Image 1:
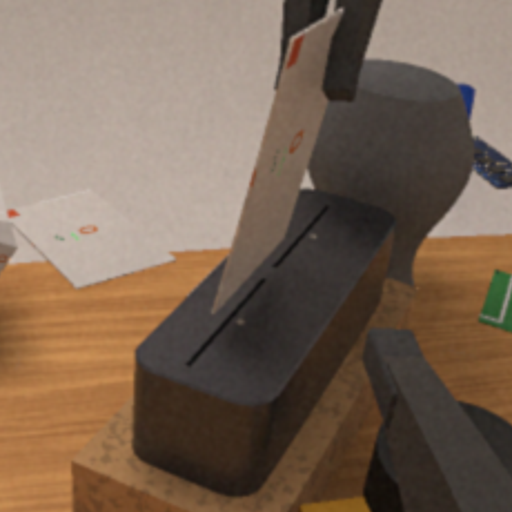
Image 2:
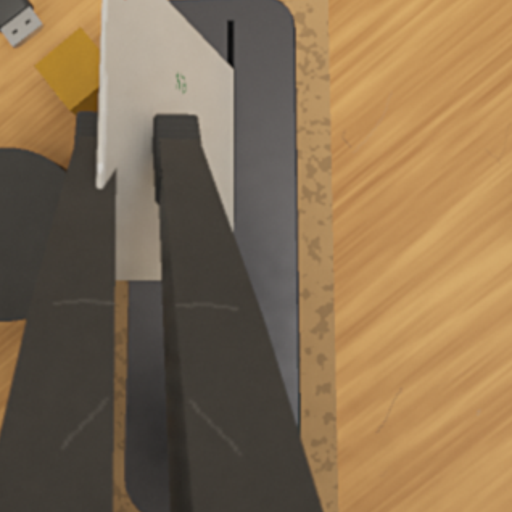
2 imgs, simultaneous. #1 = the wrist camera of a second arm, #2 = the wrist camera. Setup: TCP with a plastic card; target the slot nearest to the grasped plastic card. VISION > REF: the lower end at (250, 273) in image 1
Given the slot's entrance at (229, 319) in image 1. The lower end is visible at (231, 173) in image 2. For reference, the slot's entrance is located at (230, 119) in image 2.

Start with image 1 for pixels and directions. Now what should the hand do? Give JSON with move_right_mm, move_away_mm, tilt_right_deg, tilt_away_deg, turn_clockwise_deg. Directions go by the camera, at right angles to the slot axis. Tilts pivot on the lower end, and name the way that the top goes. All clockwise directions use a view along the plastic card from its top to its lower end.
{"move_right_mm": -5.0, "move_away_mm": -14.9, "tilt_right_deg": -10, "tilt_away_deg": 3, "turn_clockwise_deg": 0}
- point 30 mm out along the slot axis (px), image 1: (237, 232)
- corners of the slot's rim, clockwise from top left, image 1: (261, 278), (266, 280), (191, 366), (185, 363)
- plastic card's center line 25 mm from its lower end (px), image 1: (271, 206)
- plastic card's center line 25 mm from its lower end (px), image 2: (205, 159)
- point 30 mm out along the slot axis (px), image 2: (222, 93)
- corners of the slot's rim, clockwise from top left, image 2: (227, 22), (234, 21), (234, 220), (226, 220)
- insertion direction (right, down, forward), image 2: [0.23, 0.17, 0.96]
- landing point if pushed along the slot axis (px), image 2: (233, 177)
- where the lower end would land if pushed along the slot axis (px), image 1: (247, 294)
